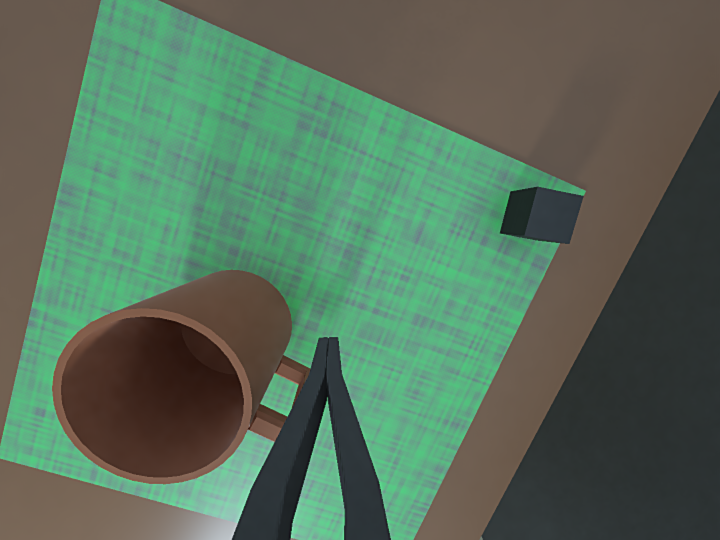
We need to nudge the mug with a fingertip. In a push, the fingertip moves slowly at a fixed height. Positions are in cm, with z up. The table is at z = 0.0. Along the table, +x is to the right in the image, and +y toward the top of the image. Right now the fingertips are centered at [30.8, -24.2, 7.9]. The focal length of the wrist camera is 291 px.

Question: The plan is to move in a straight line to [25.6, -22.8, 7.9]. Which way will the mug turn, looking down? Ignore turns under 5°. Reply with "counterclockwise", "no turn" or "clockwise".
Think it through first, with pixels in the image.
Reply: The push goes from [329, 350] to [216, 325].
In the image, it goes mostly left.
The center of mass is at [220, 351]. Projected to the push's height, it's at [185, 388].
The push's line passes above the center of mass.
Pushing left, above the center of mass, turns it counterclockwise.
Answer: counterclockwise
